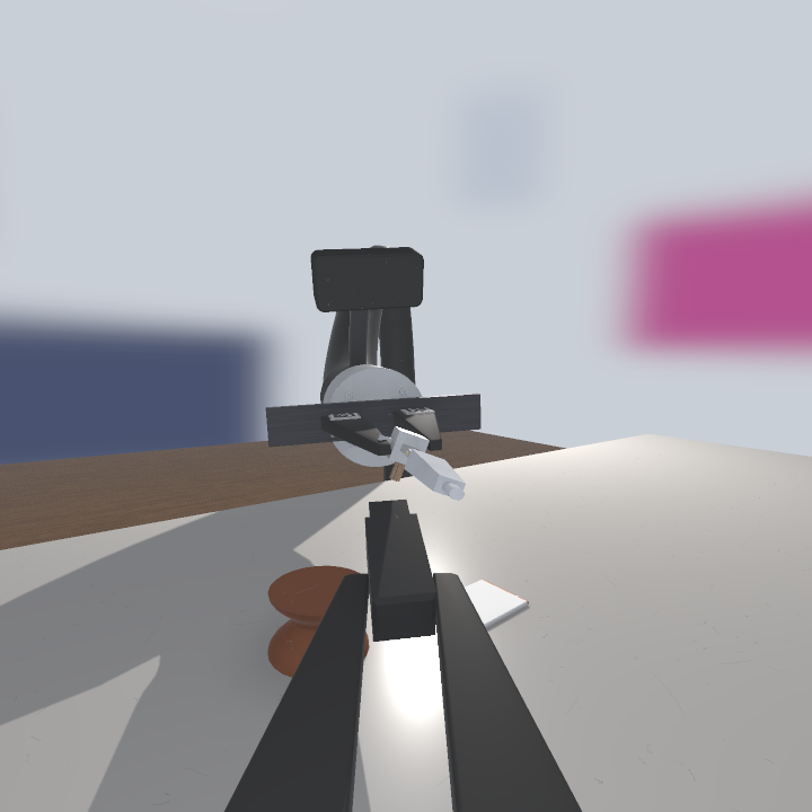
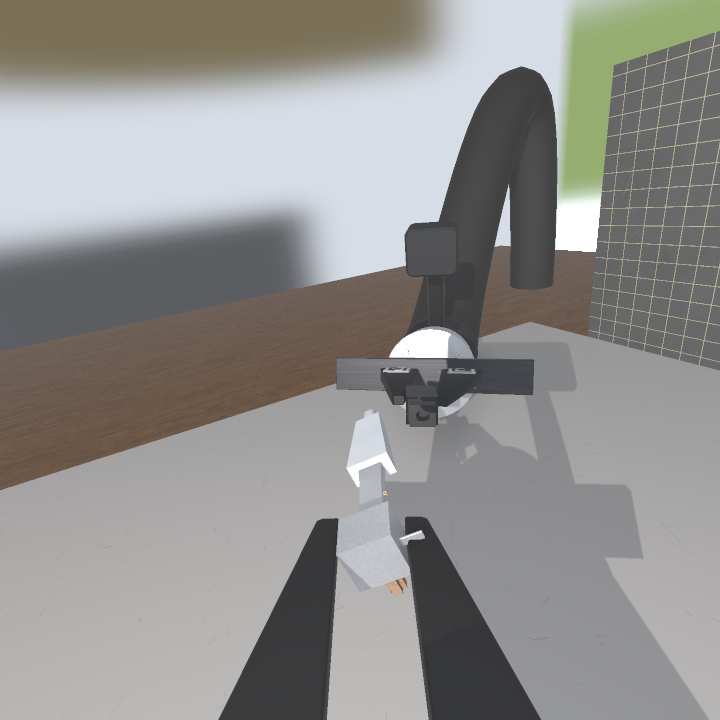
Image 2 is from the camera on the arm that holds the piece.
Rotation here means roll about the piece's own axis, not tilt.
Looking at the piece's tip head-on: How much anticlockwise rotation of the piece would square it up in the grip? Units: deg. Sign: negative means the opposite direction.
24
